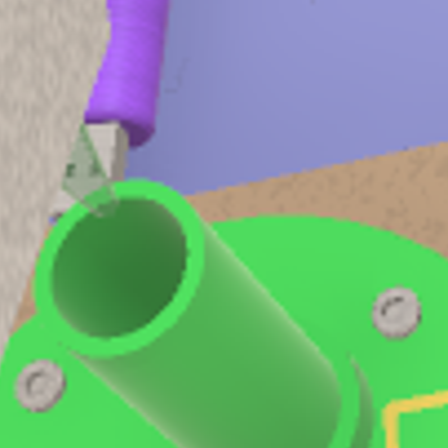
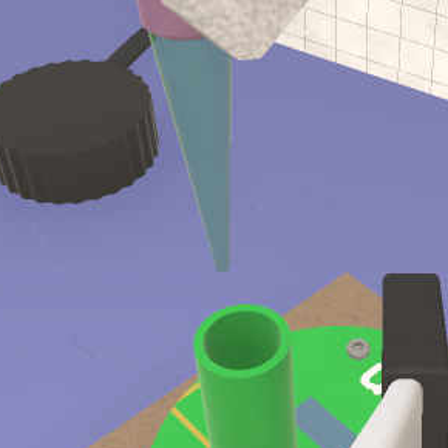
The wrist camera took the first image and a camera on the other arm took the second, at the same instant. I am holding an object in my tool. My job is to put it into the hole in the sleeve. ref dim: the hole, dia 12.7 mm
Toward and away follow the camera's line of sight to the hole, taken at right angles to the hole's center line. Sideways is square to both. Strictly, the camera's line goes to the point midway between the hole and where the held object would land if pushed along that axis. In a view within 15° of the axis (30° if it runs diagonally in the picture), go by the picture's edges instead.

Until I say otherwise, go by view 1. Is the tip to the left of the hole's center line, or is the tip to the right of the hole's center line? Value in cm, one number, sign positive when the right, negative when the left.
0.27

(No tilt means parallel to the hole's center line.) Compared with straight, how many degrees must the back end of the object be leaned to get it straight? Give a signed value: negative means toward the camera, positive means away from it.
+5°

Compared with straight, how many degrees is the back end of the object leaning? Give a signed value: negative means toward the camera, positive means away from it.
-5°

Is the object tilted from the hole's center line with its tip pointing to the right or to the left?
left

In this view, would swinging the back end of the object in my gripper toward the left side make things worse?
No
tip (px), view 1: x=105, y=204
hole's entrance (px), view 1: x=118, y=266
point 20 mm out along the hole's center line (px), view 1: x=31, y=179
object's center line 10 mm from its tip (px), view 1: x=71, y=161
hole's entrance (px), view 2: x=242, y=339
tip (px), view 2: x=222, y=267
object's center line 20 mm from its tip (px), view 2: x=208, y=160
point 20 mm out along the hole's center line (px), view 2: x=232, y=252
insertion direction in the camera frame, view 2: [-0.03, 0.75, 0.66]
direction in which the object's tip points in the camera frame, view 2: [0.00, 0.81, 0.59]
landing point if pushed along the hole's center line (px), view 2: x=229, y=325
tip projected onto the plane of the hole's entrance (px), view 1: x=160, y=262
